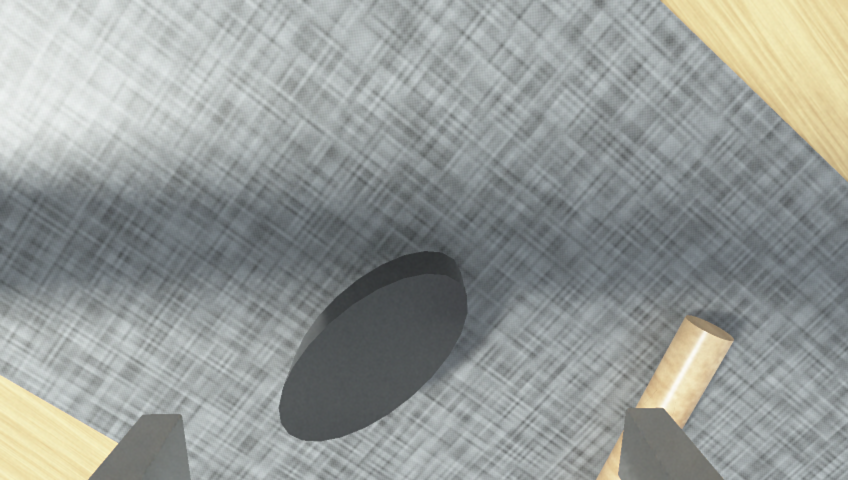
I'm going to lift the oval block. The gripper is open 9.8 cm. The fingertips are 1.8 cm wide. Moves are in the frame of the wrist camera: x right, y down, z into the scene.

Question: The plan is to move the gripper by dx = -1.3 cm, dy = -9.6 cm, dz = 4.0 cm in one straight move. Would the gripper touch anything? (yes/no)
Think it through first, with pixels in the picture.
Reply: Path of the gripper's tip: [406, 446] to [365, 72]
Height above the table: 10.4 cm to 3.7 cm
Nothing is in the way.
Answer: no
